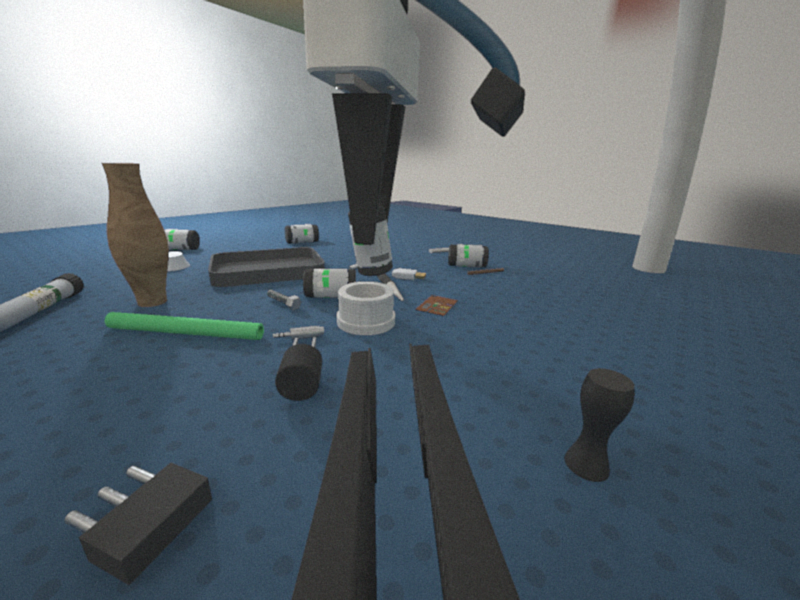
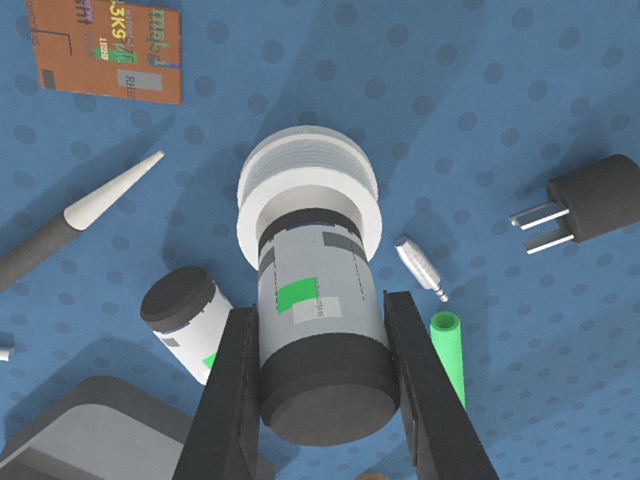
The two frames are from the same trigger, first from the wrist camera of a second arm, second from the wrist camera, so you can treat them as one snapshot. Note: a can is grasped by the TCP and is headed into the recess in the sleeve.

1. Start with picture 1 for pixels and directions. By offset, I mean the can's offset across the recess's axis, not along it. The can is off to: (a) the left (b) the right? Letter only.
b

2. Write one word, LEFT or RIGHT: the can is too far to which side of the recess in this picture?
RIGHT

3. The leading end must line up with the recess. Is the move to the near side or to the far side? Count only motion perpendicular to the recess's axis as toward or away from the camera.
far side

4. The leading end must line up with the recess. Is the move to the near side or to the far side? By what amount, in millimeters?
far side, 2.7 mm
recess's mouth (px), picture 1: [366, 290]
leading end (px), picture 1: [375, 271]
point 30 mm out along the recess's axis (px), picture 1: [366, 258]
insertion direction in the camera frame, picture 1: [-0.03, 0.93, 0.36]
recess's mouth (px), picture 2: [310, 233]
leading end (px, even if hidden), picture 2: [309, 243]
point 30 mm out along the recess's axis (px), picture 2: [313, 290]
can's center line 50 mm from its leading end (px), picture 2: [330, 398]
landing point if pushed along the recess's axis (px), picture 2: [307, 210]
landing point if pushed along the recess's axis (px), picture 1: [375, 291]

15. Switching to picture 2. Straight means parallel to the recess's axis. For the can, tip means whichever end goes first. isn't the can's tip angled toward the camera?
yes
